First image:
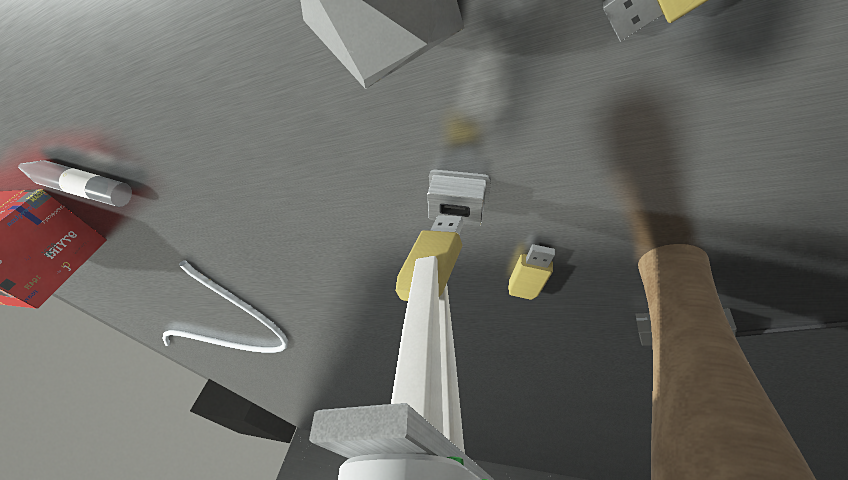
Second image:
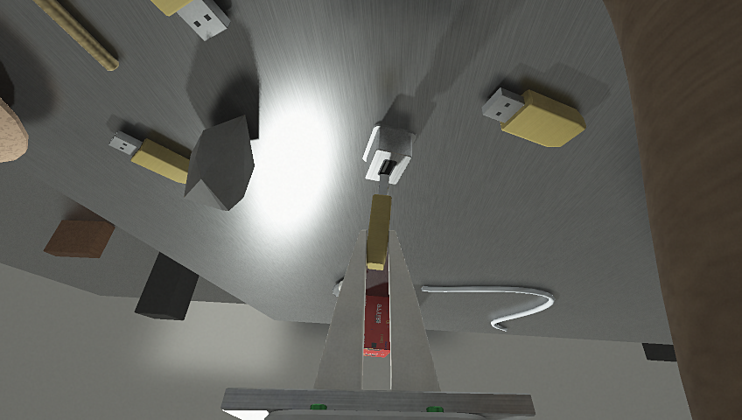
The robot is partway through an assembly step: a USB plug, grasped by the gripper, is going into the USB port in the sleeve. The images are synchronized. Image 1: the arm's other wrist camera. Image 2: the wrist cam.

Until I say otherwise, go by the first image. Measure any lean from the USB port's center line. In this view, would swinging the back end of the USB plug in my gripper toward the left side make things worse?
Yes
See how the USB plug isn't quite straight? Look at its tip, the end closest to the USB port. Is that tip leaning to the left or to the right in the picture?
Right
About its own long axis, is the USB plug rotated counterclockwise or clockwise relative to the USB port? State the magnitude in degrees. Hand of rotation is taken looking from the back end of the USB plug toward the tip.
counterclockwise, 15 degrees
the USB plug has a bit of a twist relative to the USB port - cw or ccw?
ccw
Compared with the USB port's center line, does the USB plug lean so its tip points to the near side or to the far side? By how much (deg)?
near side, 1 degree
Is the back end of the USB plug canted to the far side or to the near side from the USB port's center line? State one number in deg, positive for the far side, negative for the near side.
1
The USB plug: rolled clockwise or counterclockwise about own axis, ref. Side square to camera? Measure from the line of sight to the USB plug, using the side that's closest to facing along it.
counterclockwise
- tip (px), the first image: (450, 219)
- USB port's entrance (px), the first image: (454, 210)
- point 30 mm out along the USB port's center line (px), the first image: (442, 260)
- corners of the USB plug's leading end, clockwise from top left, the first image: (437, 215), (462, 216), (464, 223), (440, 222)
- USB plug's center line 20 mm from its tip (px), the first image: (435, 251)
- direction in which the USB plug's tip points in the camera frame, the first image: [0.37, -0.71, 0.60]
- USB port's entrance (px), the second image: (387, 168)
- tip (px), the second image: (384, 179)
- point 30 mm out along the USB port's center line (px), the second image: (384, 220)
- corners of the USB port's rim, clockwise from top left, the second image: (385, 160), (395, 162), (388, 176), (378, 174)
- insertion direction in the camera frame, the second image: [0.07, -0.87, 0.49]
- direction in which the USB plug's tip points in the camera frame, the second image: [0.11, -0.93, 0.35]
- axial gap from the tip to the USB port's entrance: 6.7 mm
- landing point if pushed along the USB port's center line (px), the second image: (385, 168)
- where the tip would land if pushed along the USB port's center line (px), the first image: (453, 209)
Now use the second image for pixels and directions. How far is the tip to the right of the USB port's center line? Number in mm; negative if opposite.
-0.8
